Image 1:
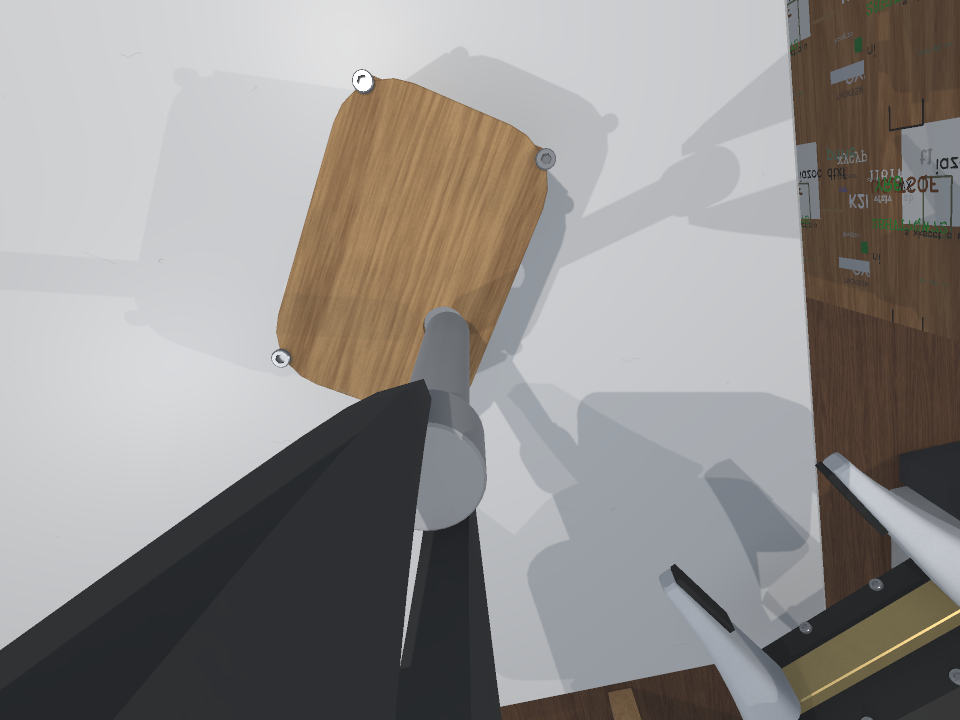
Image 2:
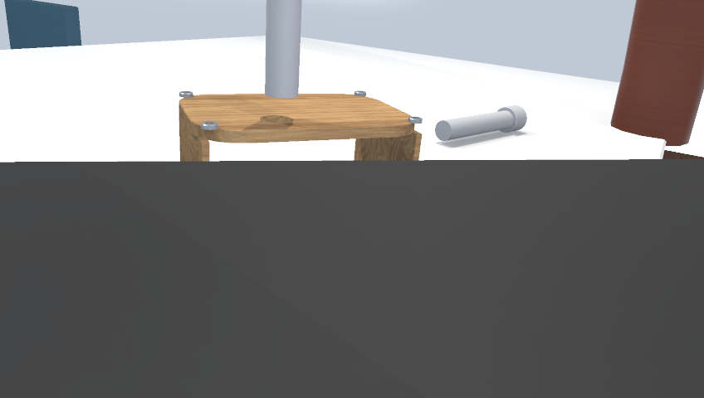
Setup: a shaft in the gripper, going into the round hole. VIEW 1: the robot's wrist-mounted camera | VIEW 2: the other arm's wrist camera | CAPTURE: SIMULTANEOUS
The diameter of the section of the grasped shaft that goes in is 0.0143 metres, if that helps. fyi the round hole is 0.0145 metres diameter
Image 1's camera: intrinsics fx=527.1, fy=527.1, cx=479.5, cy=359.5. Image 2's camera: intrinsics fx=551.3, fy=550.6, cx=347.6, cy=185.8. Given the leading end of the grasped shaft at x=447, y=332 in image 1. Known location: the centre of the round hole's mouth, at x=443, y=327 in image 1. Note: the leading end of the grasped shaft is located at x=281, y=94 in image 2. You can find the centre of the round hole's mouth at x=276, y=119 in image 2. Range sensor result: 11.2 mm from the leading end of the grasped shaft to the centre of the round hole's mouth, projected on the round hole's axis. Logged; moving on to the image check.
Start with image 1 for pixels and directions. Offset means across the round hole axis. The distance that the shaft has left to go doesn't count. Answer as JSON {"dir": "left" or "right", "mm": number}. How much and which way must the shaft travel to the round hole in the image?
{"dir": "left", "mm": 1.9}
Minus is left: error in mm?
1.9 mm
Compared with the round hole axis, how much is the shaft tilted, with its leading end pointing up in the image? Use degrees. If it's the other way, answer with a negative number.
+1
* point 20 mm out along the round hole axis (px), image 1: x=440, y=341
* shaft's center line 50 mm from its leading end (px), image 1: x=439, y=386
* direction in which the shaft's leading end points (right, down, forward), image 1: [-0.02, -0.31, 0.95]
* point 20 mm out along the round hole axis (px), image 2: x=278, y=73
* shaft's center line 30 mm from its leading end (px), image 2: x=283, y=22
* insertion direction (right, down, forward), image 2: [-0.08, 0.94, 0.34]
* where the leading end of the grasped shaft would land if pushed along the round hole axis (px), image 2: x=280, y=120
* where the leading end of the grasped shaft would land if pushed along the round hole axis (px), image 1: x=449, y=325
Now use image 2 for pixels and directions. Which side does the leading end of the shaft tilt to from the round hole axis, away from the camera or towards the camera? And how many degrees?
away, 1 deg
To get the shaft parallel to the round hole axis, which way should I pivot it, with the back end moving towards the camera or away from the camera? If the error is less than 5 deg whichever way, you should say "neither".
neither
